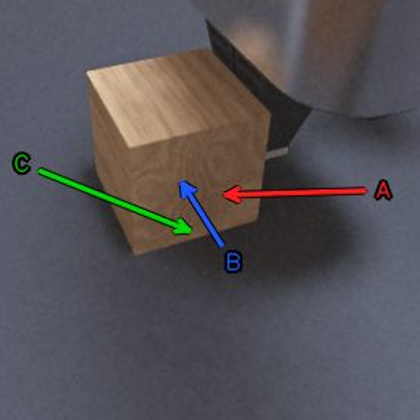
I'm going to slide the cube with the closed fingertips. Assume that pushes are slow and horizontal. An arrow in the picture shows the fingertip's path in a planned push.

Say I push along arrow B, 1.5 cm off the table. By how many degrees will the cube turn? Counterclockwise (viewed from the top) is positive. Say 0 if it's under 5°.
0
